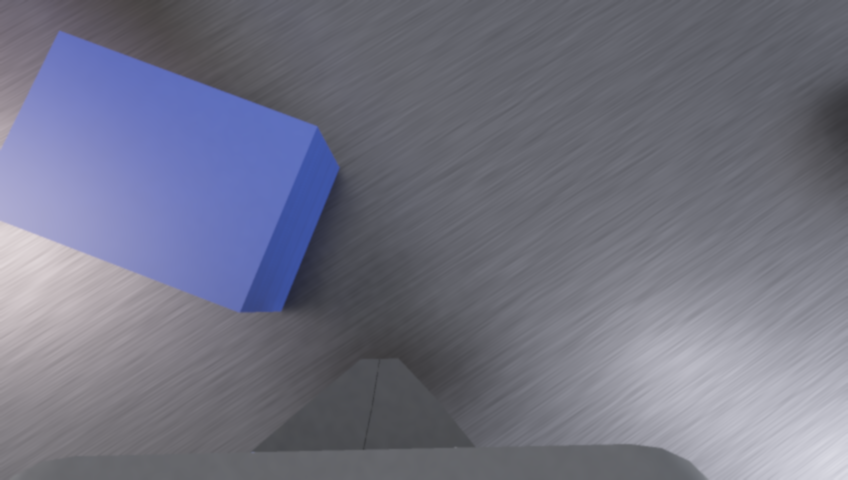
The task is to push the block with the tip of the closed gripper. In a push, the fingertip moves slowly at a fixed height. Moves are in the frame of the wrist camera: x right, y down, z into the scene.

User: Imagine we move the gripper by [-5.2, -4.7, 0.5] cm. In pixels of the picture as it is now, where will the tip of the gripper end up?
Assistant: [203, 218]

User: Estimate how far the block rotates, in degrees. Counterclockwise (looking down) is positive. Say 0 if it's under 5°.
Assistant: 0

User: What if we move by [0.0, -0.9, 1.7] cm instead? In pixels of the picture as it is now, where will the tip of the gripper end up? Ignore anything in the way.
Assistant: [385, 339]

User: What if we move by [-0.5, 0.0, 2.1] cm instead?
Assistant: [370, 366]

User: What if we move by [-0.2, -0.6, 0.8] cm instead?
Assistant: [375, 353]

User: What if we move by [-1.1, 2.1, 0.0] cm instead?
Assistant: [340, 457]
